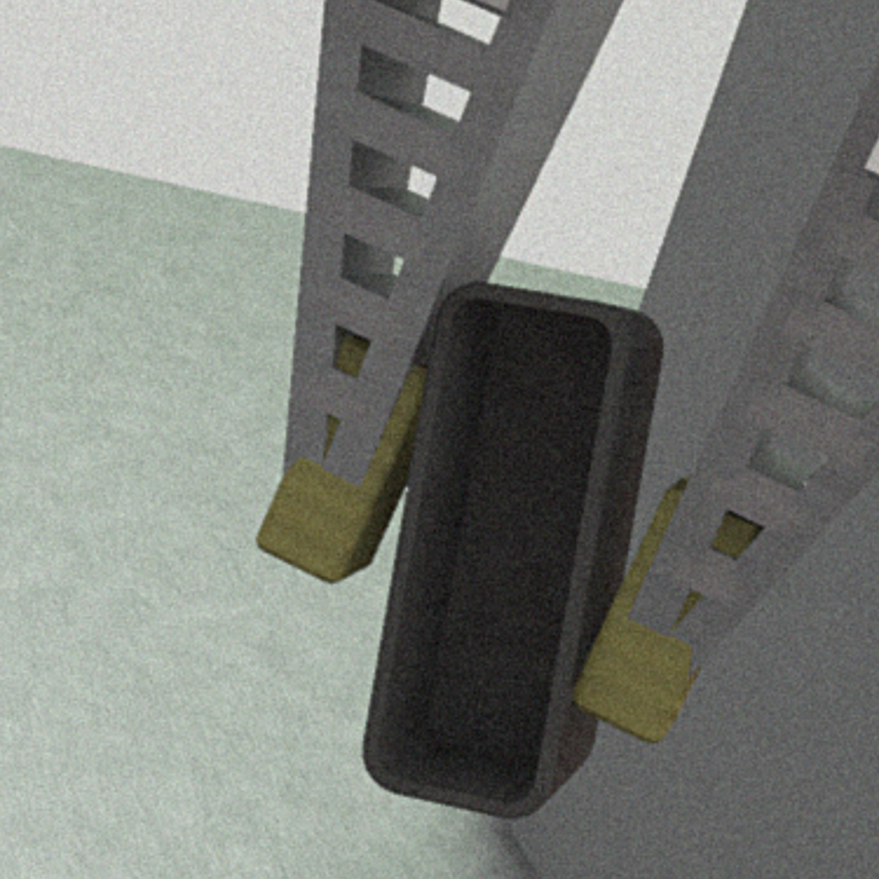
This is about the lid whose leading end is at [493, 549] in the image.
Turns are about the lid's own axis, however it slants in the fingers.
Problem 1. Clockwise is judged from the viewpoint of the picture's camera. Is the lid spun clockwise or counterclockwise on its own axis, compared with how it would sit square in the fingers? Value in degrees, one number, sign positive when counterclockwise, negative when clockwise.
+15

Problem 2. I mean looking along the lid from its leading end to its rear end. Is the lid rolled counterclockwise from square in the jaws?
yes

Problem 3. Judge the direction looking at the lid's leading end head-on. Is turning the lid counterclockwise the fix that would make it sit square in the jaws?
no
